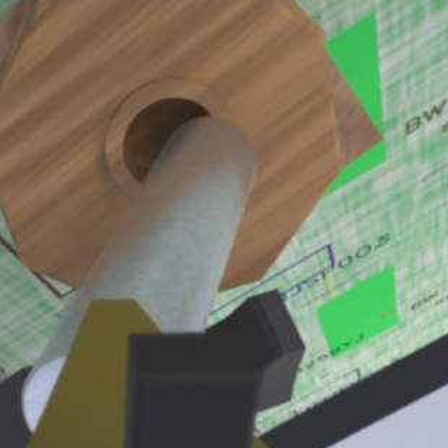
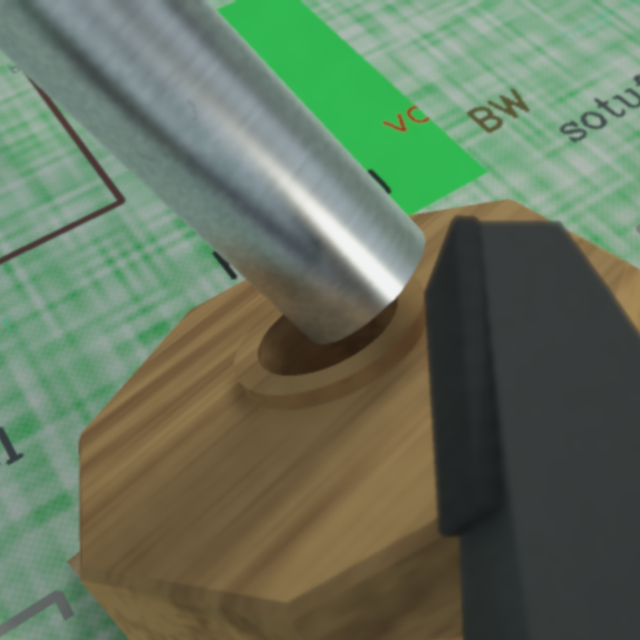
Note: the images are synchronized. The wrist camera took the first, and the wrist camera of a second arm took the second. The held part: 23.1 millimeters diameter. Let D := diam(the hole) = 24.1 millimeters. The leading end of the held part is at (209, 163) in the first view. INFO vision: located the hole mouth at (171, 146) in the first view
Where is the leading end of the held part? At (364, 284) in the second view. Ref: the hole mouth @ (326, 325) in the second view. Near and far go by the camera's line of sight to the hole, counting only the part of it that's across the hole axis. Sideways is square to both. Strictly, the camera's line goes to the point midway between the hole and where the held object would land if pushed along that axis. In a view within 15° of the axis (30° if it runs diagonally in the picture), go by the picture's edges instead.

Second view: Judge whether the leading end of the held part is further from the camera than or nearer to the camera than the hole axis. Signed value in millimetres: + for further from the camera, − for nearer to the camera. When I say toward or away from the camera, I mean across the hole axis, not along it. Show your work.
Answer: The second view: leading end at (364, 284), hole at (326, 325)
The first view: leading end at (209, 163), hole at (171, 146)
Let g be the gap along the axis, d the offset away from the second view's camera, and s the offset to the right in the second view
s ≈ 8.1 mm
In the second view it looks 2.9 mm out along the axis: 0.88 g + 0.47 d - 0.02 s = 2.9
In the first view it looks 7.4 mm out along the axis: 0.38 g - 0.91 d + 0.18 s = 7.4
Solving: g = 5.7 mm, d = -4.2 mm
Final answer: -4.2
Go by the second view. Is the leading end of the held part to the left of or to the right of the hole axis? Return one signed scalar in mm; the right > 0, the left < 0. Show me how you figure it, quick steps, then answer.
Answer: Leading end at (364, 284), hole at (326, 325)
Gap along the axis ≈ 5.7 mm
Pushed straight in, it lands at (378, 314)
Its miss has a component of 51.9 px to the right
Scale that way ≈ 6.45 px/mm
Offset = 51.9 / 6.45 = 8.0 mm
Final answer: 8.0
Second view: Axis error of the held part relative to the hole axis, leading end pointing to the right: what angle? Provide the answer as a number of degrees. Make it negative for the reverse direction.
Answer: 18
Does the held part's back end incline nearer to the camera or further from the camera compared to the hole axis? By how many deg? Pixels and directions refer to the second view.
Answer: Further, 5°
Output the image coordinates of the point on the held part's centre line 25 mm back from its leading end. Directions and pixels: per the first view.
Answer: (191, 202)
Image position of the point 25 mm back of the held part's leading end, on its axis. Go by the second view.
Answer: (246, 166)
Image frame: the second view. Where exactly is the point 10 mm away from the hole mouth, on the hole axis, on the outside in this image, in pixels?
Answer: (299, 274)
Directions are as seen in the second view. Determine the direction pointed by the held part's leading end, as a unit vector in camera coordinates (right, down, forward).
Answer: [0.68, 0.64, 0.35]
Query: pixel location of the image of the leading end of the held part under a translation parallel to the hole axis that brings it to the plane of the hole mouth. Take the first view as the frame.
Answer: (205, 154)
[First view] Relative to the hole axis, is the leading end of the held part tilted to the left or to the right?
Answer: Right
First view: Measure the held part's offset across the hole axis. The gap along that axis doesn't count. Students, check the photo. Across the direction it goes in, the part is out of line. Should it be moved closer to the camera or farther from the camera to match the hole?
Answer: Closer
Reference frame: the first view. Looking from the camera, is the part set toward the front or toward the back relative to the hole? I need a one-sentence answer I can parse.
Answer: It is set toward the back.
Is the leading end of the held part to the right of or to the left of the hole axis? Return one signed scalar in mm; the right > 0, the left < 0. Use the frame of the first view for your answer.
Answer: 6.8
